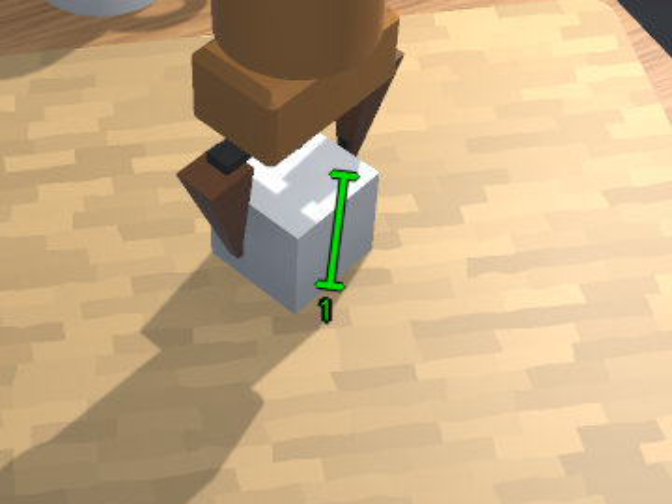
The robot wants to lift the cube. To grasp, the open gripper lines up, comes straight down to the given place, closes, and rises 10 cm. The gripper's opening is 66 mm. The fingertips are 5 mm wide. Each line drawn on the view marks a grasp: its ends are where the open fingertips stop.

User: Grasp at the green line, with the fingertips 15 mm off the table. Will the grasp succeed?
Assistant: No.
